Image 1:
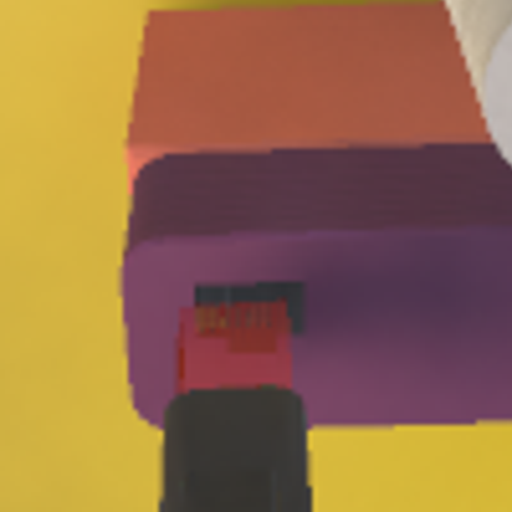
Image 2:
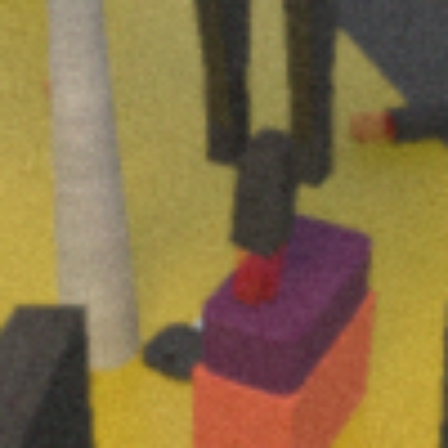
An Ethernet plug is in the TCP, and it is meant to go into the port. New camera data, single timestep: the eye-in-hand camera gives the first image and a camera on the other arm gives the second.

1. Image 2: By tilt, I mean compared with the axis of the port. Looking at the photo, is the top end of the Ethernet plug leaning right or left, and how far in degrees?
Right, 4°

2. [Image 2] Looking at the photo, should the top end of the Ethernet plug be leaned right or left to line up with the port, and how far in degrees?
Left, 4°

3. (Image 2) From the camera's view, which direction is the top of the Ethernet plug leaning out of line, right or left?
Right

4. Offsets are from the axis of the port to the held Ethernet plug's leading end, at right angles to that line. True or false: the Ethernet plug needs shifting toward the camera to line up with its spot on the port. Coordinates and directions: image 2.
False

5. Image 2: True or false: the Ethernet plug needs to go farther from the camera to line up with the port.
True
